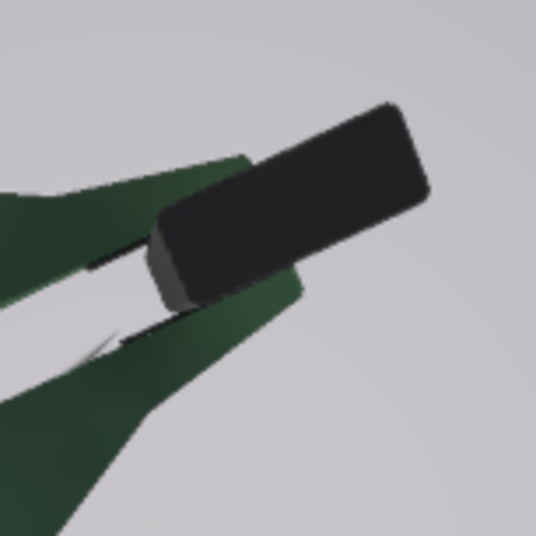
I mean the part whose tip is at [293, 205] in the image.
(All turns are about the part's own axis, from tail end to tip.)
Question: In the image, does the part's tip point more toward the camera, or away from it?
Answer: Toward
